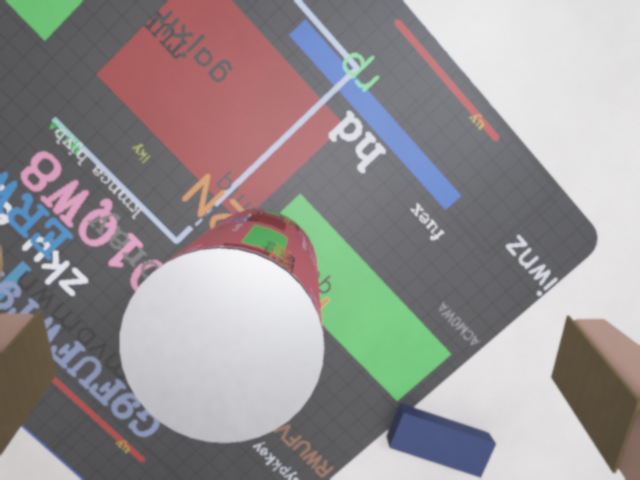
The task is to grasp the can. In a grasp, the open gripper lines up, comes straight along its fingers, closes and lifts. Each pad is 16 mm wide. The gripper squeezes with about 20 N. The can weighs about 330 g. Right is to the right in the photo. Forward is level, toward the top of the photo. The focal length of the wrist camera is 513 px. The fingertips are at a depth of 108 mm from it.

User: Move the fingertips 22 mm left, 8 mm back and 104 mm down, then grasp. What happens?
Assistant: It's held firmly, and lifts cleanly.
